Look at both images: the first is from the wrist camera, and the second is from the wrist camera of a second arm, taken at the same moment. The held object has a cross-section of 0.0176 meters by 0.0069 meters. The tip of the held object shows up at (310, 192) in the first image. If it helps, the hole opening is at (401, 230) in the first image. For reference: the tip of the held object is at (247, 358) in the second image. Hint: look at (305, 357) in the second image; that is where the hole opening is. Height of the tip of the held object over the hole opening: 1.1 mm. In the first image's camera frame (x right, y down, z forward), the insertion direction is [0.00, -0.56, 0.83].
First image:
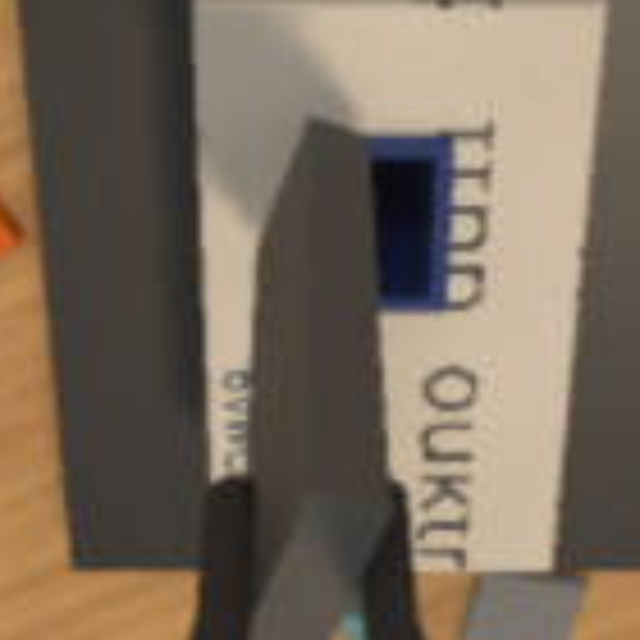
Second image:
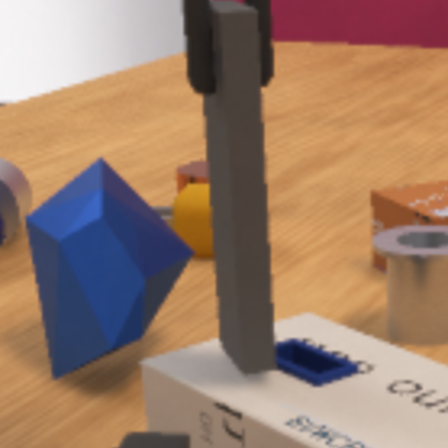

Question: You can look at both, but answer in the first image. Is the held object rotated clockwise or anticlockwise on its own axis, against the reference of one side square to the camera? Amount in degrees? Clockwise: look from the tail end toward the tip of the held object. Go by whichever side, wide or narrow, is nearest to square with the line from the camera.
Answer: Clockwise, 20 degrees
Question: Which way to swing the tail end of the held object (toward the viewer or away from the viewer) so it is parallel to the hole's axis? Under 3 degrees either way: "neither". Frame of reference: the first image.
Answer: neither
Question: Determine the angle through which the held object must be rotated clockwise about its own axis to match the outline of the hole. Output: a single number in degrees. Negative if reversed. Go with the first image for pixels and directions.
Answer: -20
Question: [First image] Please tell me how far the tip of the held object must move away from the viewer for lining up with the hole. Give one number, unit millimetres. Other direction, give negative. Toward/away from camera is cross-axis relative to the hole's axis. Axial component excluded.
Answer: 6
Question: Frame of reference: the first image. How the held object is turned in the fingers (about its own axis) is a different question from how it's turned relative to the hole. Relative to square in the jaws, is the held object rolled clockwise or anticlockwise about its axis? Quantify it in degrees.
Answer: Clockwise, 20 degrees
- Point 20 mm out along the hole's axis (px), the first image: (409, 321)
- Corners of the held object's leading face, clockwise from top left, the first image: (308, 114), (367, 134), (312, 265), (255, 247)
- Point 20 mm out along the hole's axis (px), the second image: (301, 263)
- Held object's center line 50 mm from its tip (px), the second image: (232, 109)
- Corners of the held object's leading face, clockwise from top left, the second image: (220, 346), (252, 342), (276, 370), (242, 375)
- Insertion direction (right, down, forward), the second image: [0.01, 0.92, 0.40]
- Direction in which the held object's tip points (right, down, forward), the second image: [0.01, 0.92, 0.40]
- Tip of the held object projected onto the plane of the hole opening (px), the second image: (248, 363)
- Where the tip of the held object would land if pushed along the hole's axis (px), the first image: (310, 187)
